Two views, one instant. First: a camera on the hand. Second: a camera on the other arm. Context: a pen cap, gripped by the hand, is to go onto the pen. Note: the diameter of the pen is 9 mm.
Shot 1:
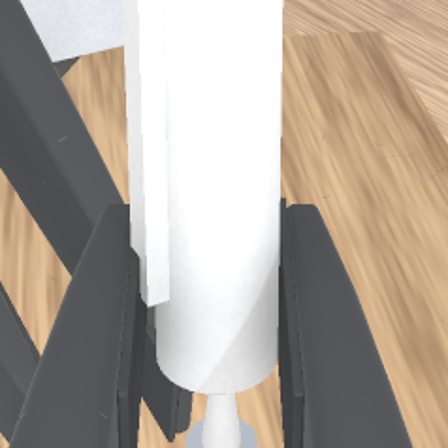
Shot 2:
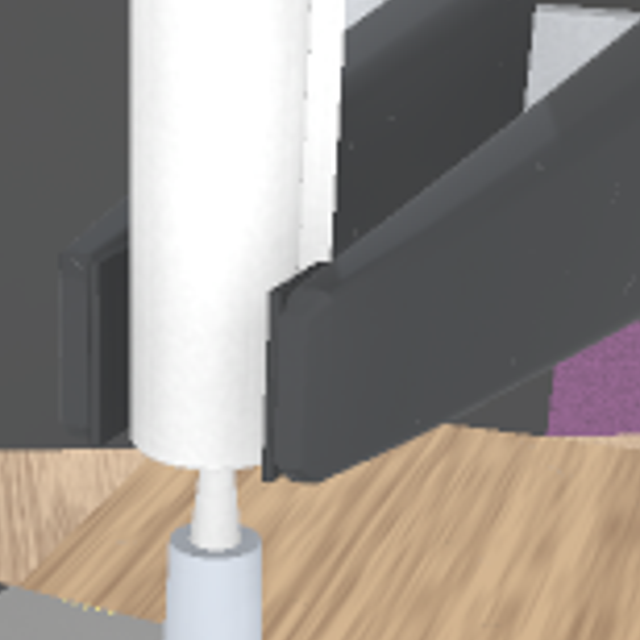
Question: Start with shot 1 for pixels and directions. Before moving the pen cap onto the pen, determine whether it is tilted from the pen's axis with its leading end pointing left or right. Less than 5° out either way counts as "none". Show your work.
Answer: Leading end at (217, 355)
30 mm back along its center line: (215, 115)
If it were straight, that would be at (217, 117)
The difference has a component of 2.2 px left
At about 9.79 px/mm, that's 2.2 / 9.79 = 0.2 mm
Its top leans asin(0.2 / 30) = 0° that way
So: none

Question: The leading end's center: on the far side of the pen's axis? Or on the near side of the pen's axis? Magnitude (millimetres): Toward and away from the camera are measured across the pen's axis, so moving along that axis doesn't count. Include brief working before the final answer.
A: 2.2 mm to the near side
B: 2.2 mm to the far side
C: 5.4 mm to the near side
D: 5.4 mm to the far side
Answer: Shot 1: leading end at (217, 355), pen at (221, 386)
Shot 2: leading end at (211, 440), pen at (217, 458)
Let g be the gap along the axis, d the offset away from shot 1's camera, and s the offset to the right in shot 1
s ≈ -0.5 mm
In shot 1 it looks 3.3 mm out along the axis: 0.76 g + 0.65 d = 3.3
In shot 2 it looks 1.5 mm out along the axis: 0.93 g - 0.33 d + 0.16 s = 1.5
Solving: g = 2.5 mm, d = 2.2 mm
So: B

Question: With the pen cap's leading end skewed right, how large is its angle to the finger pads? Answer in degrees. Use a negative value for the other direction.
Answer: 0
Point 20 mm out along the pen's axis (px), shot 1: (222, 233)
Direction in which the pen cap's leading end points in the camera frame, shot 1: [0.01, 0.93, 0.37]
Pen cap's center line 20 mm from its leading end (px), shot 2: (217, 199)
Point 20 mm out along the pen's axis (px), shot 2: (223, 222)
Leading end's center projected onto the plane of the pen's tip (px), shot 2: (210, 468)
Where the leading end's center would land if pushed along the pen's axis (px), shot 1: (217, 373)

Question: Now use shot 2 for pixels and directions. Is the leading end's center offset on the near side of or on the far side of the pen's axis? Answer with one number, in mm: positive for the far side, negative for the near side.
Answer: -2.2
